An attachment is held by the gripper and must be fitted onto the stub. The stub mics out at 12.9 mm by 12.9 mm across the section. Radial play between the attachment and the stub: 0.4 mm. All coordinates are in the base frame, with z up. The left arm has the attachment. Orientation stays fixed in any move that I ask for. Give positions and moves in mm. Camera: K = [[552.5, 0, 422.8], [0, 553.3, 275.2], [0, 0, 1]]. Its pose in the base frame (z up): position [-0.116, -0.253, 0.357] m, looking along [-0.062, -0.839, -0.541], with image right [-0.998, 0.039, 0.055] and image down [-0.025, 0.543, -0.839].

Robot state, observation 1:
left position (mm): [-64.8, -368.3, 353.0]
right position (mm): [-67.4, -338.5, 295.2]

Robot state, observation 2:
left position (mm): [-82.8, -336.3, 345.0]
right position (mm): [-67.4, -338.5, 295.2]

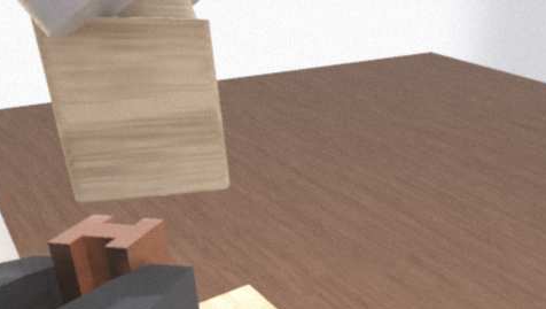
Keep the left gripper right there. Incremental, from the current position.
[0.0, 0.0, 0.0]
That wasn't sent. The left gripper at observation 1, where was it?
[-64.8, -368.3, 353.0]
